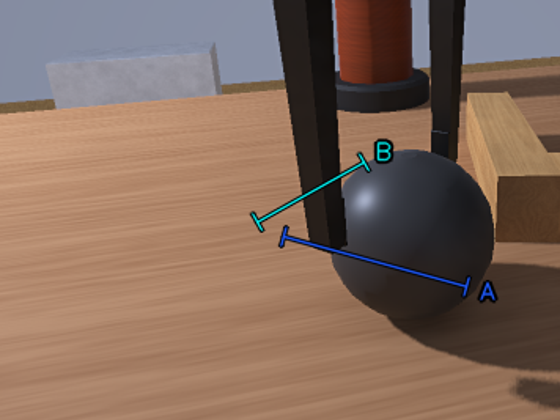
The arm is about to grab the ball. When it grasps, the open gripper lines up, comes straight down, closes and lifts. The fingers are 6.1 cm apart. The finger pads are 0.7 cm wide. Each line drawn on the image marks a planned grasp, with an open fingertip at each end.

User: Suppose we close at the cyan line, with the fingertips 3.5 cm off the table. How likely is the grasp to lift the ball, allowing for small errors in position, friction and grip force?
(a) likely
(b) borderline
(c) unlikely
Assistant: c
